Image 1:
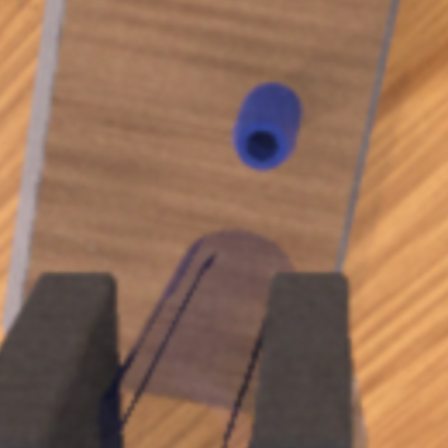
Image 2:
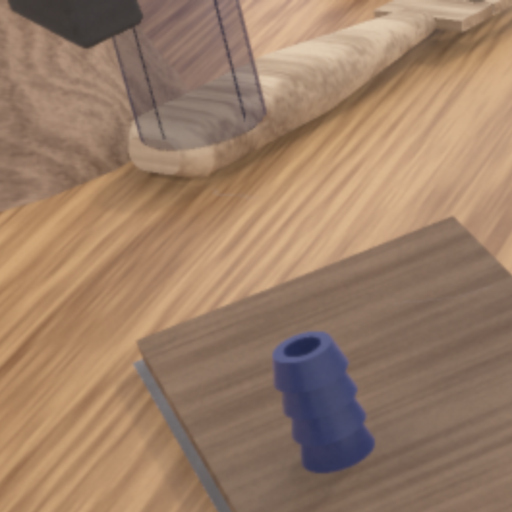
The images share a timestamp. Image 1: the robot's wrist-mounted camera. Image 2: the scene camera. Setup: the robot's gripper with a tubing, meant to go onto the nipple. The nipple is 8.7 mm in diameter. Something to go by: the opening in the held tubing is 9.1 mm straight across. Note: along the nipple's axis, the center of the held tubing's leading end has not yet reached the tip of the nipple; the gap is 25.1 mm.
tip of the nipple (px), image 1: (261, 146)
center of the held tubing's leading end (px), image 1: (238, 286)
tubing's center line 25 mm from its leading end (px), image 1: (179, 424)
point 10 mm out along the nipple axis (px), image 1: (253, 175)
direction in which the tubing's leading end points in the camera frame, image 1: [0.11, -0.22, 0.97]
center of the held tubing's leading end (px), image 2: (204, 126)
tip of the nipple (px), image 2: (302, 347)
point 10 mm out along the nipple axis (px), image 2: (274, 267)
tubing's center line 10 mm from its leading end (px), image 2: (180, 36)
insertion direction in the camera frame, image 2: [0.22, 0.81, 0.54]
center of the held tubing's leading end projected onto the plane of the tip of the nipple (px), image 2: (275, 329)
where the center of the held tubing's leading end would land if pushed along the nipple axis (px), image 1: (262, 195)
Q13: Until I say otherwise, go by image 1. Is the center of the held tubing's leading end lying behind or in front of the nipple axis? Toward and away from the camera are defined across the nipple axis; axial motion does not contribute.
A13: behind
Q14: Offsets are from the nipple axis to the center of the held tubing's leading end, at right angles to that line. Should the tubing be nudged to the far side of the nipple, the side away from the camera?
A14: No
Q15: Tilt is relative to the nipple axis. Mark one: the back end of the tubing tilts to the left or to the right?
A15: left
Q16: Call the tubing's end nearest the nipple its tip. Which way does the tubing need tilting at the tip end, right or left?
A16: Left
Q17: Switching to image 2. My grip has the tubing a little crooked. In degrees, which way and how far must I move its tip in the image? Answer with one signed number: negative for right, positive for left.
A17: -4°
